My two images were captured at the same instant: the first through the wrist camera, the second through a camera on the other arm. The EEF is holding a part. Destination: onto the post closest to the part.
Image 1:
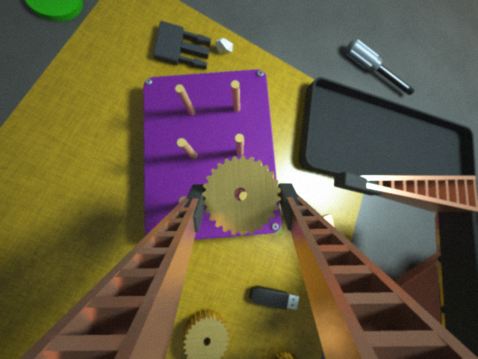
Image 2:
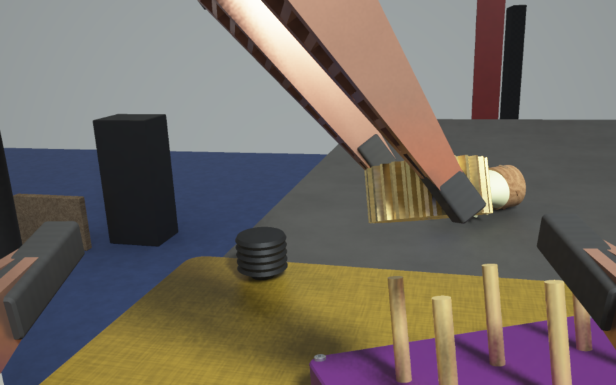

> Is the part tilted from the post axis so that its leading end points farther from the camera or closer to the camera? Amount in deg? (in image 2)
7 degrees closer
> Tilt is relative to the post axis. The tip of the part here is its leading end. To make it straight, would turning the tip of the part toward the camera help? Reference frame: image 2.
No
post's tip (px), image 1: [243, 196]
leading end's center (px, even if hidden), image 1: [244, 196]
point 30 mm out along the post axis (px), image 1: [244, 193]
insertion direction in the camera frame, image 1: [0.01, 0.15, 0.99]
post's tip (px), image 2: [441, 297]
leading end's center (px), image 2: [429, 218]
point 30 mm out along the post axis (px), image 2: [433, 201]
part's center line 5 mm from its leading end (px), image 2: [428, 202]
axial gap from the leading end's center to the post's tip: 25 mm
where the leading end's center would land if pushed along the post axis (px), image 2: [436, 298]
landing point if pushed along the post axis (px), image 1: [244, 198]
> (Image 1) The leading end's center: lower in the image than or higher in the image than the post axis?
lower
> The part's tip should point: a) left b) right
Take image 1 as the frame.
a
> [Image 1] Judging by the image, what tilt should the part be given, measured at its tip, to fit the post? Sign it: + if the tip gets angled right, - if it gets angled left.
-7°
